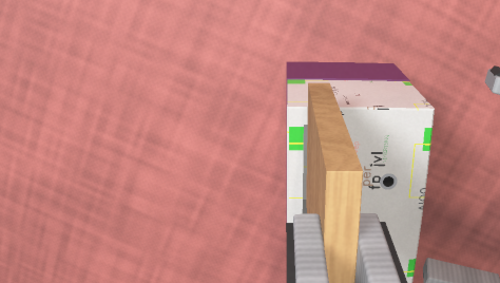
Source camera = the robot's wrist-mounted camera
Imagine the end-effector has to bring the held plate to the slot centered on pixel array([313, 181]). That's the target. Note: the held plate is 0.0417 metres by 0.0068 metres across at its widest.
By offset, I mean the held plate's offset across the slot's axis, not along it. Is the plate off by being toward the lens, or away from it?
Toward the lens, 16.2 mm.

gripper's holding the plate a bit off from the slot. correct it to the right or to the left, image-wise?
to the left

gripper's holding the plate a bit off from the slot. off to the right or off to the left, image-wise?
to the right

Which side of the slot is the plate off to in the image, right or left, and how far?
Right, 2.9 mm
